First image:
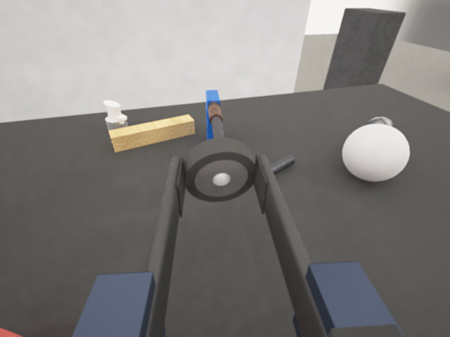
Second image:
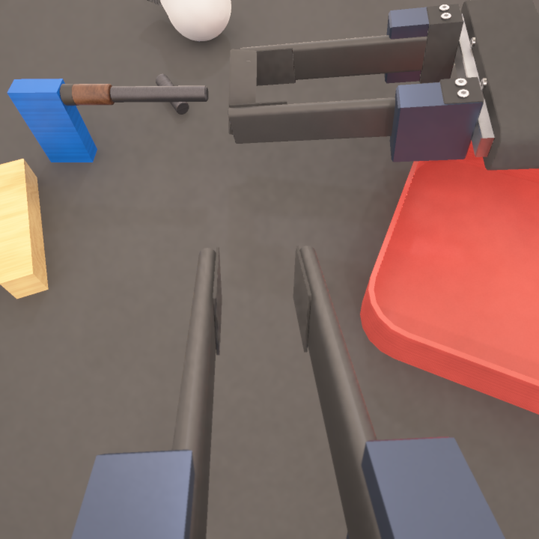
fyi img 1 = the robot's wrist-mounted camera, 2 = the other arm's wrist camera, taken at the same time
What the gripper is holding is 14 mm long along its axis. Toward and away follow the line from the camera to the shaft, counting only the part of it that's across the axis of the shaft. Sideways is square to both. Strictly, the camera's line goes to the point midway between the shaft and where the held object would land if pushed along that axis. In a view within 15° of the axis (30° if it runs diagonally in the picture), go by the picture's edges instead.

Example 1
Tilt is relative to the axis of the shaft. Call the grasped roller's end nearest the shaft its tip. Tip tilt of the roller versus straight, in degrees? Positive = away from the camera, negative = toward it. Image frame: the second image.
-7°

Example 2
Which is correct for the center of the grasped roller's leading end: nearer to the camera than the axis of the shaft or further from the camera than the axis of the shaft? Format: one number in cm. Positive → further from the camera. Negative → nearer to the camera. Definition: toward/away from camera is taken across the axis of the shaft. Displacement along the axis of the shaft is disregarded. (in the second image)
-0.58

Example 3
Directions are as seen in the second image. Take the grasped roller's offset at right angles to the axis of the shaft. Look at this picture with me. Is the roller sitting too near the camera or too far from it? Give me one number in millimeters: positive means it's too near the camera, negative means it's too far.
+5.8 mm

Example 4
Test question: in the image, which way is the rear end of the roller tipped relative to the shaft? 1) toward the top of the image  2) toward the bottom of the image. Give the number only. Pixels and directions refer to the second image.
2

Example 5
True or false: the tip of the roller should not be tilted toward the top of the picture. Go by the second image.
True
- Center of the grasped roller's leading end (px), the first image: [218, 163]
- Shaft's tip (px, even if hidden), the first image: [222, 156]
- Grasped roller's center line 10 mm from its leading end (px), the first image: [220, 174]
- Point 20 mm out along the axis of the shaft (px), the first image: [226, 174]
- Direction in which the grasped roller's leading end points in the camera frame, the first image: [-0.17, -0.70, 0.69]
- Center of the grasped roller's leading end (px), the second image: [229, 93]
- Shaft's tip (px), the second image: [207, 93]
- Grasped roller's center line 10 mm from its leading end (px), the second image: [246, 94]
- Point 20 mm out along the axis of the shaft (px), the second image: [241, 93]
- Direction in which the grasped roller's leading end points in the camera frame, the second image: [-1.00, -0.03, -0.09]
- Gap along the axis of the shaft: 1.35 cm
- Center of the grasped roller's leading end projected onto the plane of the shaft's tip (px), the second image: [205, 93]
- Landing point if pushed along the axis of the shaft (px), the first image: [216, 152]
